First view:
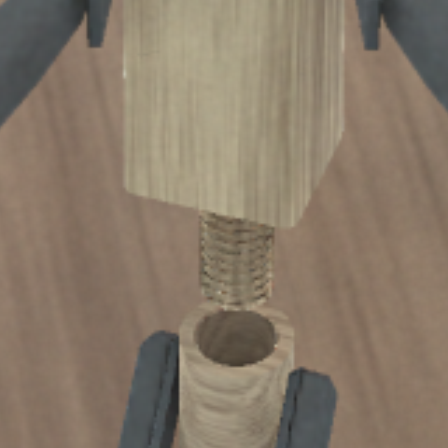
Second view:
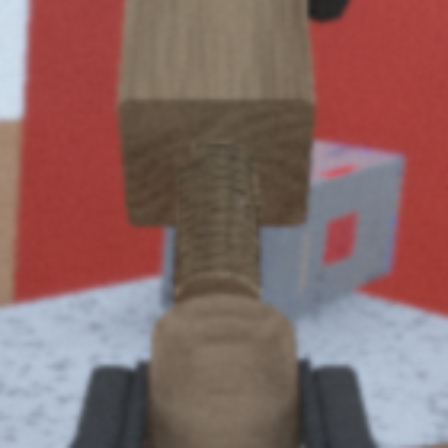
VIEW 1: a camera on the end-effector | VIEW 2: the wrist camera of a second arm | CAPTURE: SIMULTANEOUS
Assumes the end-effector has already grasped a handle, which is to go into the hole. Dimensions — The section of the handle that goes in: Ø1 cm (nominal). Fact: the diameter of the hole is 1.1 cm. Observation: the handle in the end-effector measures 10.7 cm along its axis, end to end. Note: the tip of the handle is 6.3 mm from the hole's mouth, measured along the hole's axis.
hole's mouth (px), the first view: (236, 335)
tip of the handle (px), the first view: (236, 286)
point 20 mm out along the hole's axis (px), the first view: (238, 208)
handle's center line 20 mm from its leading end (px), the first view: (237, 159)
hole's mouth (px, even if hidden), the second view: (223, 339)
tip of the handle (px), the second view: (217, 302)
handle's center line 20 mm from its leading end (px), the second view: (216, 166)
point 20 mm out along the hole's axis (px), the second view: (223, 197)
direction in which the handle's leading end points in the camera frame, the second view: [0.02, 0.80, -0.60]
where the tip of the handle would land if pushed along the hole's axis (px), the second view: (217, 349)
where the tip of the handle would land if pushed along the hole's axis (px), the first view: (236, 324)

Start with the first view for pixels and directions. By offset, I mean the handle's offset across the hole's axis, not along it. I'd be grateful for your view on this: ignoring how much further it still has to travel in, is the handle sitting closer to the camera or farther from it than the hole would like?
farther

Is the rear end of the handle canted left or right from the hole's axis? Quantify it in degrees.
left, 1°
